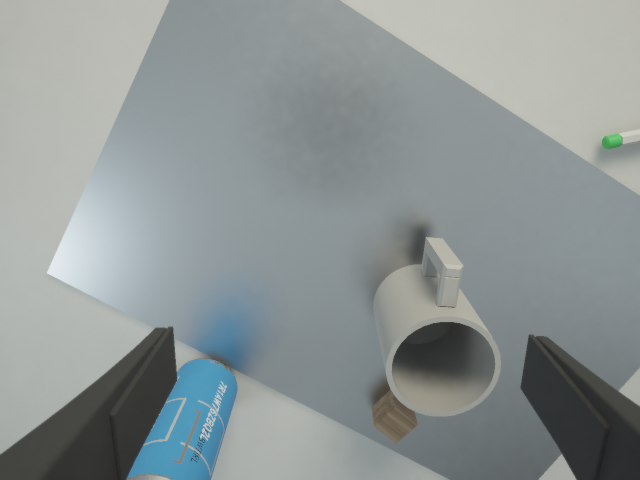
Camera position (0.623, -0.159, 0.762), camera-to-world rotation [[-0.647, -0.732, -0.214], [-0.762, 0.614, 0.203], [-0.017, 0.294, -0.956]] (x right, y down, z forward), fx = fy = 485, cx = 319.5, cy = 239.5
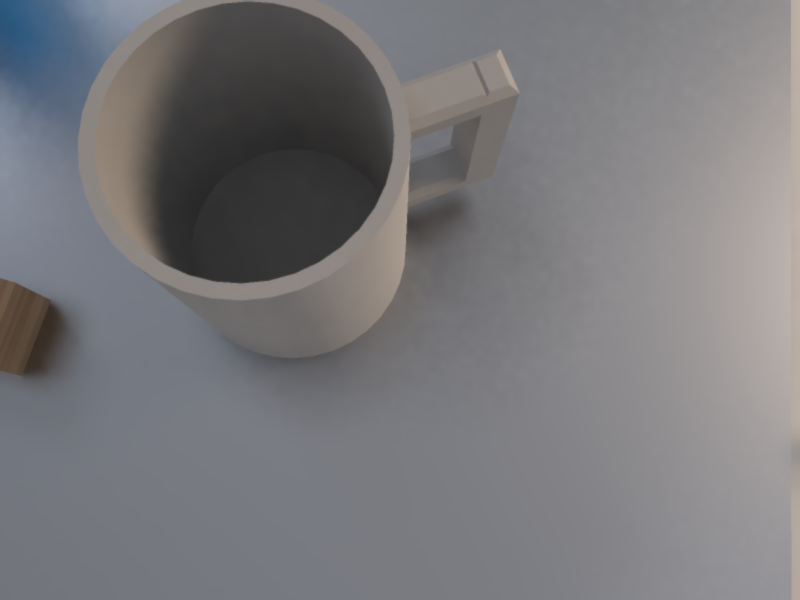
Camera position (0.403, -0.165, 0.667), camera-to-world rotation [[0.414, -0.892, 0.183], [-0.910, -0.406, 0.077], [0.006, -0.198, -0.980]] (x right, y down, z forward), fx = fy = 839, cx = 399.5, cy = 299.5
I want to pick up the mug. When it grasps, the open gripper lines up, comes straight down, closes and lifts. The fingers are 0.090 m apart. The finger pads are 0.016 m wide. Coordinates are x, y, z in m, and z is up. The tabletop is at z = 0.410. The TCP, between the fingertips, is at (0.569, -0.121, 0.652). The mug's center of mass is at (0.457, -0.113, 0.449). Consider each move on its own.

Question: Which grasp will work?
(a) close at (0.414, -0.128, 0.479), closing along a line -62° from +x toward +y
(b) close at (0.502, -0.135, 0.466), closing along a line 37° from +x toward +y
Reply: (b)

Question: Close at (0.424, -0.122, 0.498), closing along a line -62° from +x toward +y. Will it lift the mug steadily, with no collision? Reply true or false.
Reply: false

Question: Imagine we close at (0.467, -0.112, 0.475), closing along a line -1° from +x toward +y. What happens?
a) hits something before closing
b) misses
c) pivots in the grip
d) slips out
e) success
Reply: a

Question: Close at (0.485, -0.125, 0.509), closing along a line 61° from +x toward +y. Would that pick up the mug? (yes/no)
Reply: no

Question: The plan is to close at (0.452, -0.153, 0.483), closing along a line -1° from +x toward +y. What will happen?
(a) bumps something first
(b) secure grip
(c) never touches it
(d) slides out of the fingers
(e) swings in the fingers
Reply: a
